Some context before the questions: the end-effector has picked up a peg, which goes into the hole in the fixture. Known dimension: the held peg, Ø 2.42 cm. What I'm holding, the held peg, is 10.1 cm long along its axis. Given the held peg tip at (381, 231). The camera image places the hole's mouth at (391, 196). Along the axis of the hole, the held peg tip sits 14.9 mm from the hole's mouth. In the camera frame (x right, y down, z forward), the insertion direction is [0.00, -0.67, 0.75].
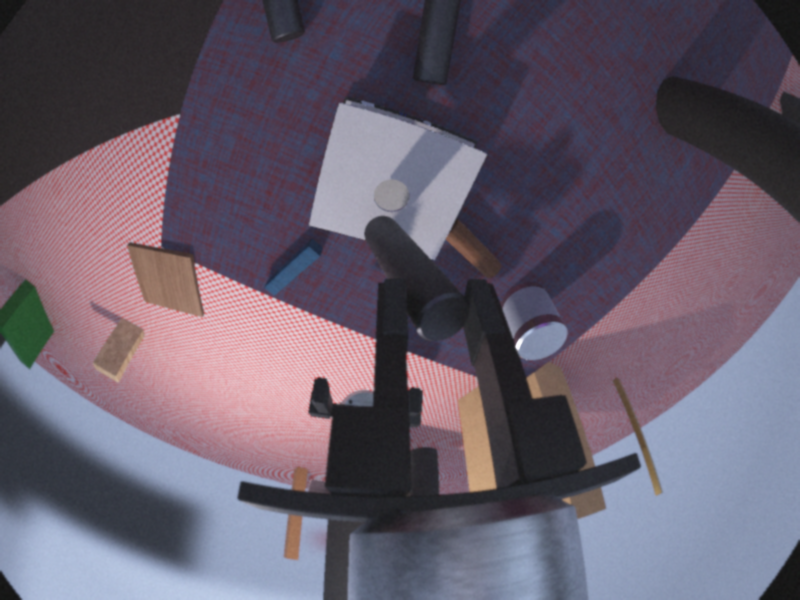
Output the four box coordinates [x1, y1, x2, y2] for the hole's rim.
[373, 179, 409, 212]
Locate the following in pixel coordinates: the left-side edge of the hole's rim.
(373, 195)
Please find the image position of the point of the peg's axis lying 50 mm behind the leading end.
(404, 263)
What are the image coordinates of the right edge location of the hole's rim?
(409, 196)
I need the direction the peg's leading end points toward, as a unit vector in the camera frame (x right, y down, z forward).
[-0.28, -0.55, 0.79]
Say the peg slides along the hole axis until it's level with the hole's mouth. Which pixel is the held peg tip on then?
(381, 222)
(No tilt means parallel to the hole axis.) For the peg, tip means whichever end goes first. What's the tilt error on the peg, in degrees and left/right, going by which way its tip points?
16.1° left
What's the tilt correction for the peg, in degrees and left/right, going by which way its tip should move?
16.1° right
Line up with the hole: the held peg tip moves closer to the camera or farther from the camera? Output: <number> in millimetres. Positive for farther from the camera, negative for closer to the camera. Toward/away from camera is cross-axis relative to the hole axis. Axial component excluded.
-20.7
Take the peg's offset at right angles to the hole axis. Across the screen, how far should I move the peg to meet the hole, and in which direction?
6.5 mm to the right
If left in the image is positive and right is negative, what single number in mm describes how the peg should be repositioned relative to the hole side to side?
-6.5 mm
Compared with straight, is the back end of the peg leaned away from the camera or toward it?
Toward the camera
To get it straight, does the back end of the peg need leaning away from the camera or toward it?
Away from the camera
